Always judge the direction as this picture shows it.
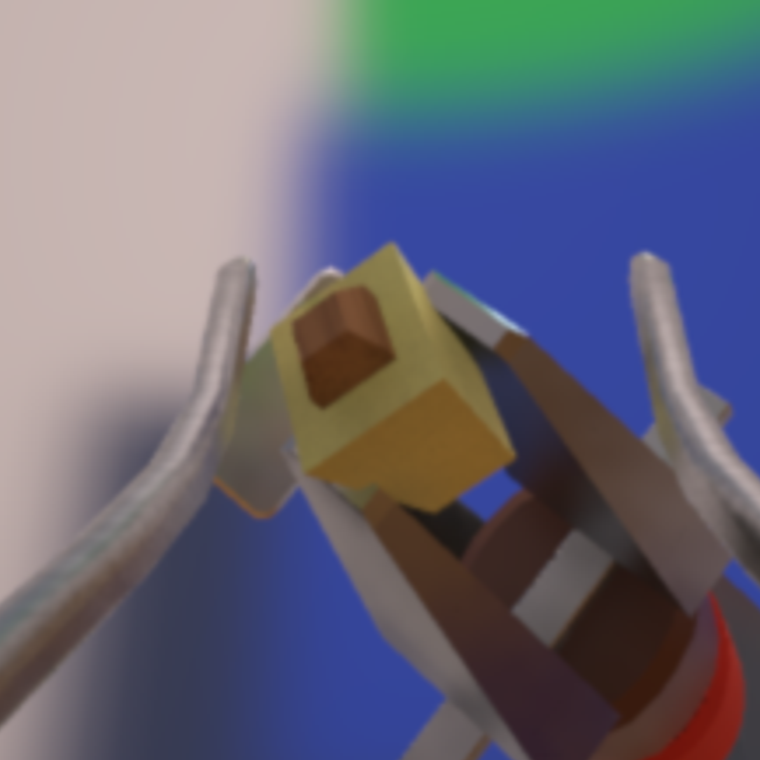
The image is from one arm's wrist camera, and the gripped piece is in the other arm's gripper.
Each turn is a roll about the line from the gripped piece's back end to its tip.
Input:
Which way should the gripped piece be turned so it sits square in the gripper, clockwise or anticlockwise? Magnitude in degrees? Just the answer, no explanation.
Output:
27° anticlockwise
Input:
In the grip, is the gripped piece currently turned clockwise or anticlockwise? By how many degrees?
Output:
27° clockwise
